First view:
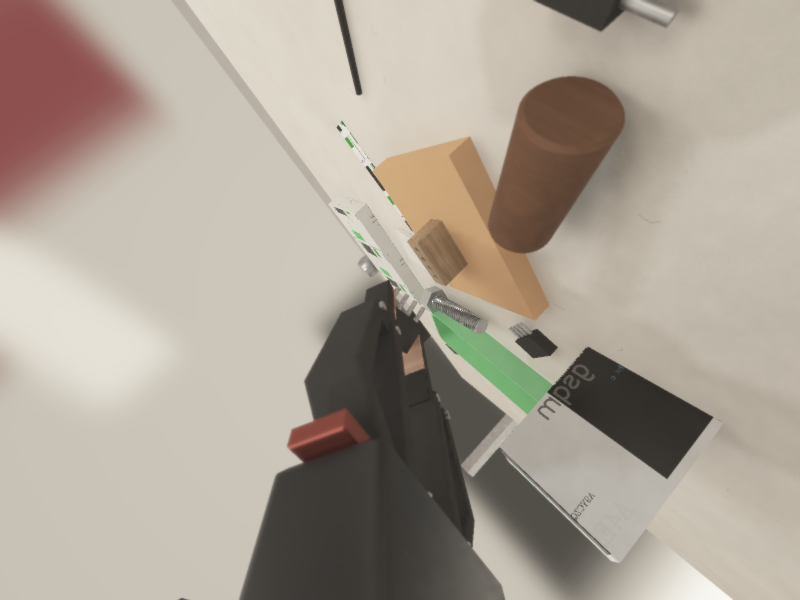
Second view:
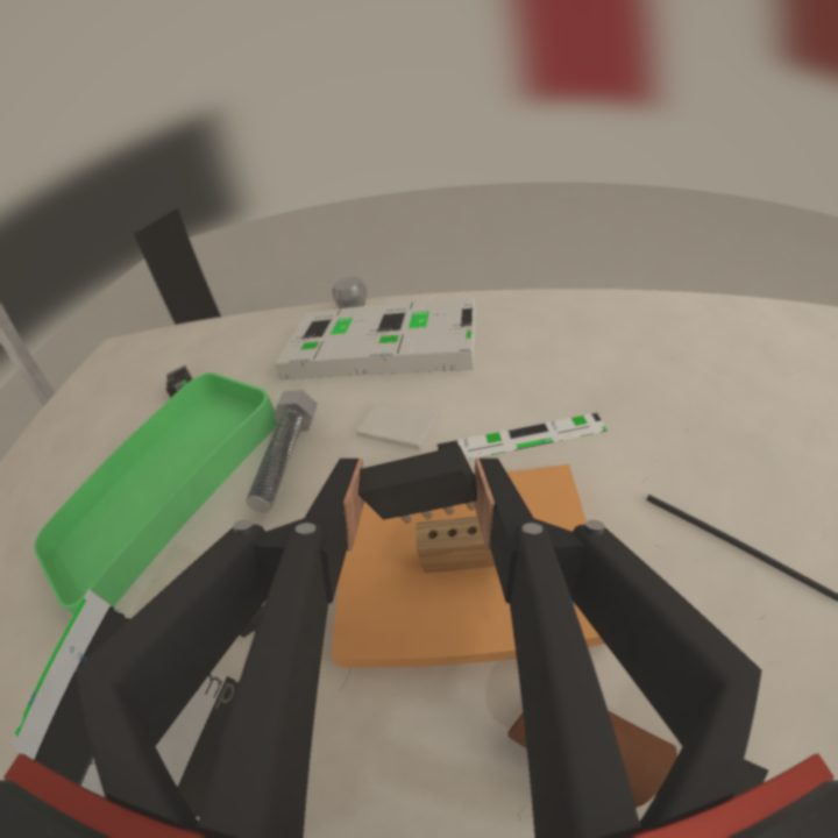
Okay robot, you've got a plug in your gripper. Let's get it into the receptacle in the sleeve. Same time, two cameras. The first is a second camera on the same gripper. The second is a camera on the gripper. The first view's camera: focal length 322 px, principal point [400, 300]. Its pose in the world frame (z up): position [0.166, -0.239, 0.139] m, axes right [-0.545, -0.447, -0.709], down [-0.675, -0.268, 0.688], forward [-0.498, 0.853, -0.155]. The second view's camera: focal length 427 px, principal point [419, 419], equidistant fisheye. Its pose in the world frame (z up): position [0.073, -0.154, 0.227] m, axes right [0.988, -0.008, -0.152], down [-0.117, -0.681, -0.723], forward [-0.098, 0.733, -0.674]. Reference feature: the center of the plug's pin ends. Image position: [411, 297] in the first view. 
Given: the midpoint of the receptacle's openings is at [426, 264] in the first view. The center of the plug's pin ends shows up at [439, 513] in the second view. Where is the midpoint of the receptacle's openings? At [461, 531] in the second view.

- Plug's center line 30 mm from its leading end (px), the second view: [408, 471]
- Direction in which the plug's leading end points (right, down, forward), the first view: [0.52, -0.84, 0.17]
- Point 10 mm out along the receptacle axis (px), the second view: [459, 517]
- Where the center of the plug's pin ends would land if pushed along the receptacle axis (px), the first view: [436, 273]
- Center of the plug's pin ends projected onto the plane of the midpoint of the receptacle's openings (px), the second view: [445, 545]
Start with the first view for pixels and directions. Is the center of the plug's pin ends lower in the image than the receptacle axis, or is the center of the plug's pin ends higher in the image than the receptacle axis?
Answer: Lower
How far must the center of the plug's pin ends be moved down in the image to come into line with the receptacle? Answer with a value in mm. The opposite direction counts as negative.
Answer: -9
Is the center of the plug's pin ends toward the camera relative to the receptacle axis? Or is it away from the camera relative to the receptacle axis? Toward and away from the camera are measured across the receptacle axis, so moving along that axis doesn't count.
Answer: Toward
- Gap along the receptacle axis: 23 mm
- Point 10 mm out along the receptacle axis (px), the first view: [415, 274]
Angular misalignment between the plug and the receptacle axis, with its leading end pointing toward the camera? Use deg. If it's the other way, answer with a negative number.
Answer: -1
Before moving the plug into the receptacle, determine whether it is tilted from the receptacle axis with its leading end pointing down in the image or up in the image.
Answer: Up
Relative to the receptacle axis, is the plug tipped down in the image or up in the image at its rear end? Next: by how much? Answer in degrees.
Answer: Down, 14°
